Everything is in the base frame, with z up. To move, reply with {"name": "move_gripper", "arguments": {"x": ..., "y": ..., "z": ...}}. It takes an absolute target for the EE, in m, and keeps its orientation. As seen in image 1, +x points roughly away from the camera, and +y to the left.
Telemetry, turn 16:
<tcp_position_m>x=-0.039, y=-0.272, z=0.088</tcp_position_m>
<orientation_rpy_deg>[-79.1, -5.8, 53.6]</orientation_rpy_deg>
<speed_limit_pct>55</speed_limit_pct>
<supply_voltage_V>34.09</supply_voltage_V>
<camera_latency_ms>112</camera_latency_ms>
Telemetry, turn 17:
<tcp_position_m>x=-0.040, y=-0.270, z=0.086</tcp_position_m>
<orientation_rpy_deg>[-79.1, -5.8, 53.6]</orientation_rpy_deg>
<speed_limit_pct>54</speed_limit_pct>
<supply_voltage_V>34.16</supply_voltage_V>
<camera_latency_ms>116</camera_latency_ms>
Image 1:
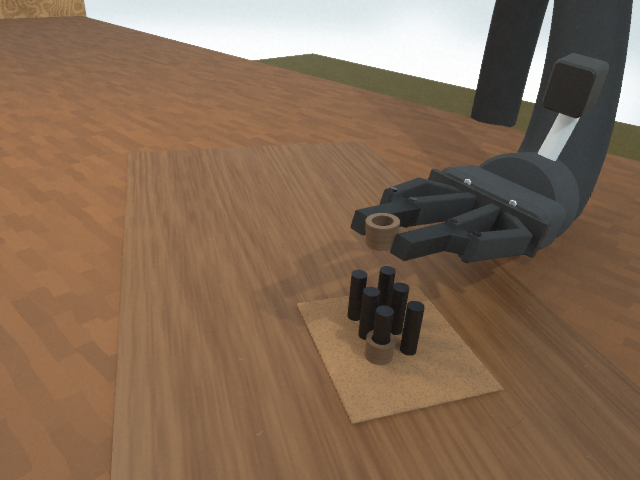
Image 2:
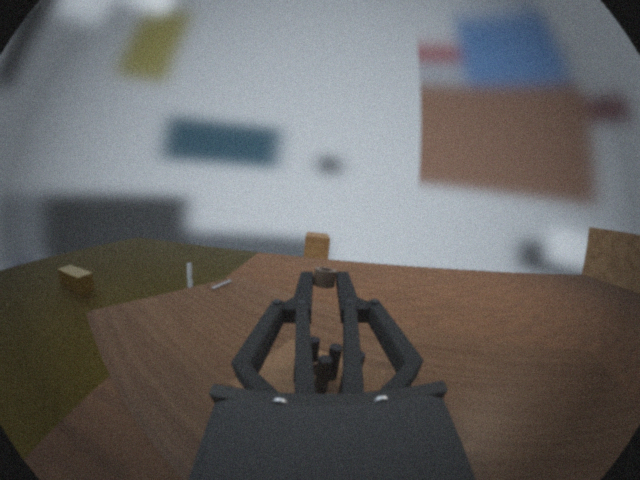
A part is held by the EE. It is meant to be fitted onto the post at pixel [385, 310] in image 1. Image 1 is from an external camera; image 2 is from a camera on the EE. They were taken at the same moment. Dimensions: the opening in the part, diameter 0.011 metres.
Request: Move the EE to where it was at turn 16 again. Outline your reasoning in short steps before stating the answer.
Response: Now at x=-0.040, y=-0.270, z=0.086
Move by x=0.001, y=-0.002, z=0.002
x: -0.040 + 0.001 = -0.039
y: -0.270 - 0.002 = -0.272
z: 0.086 + 0.002 = 0.088
So: {"name": "move_gripper", "arguments": {"x": -0.039, "y": -0.272, "z": 0.088}}
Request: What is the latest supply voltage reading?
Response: 34.16 V
